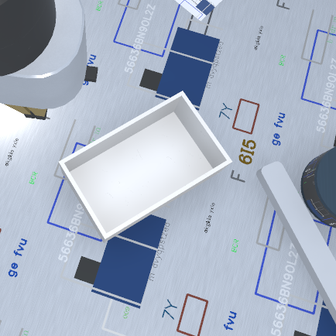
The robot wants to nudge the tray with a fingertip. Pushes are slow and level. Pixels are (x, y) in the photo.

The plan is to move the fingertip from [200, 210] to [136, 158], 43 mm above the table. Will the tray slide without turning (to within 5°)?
Yes
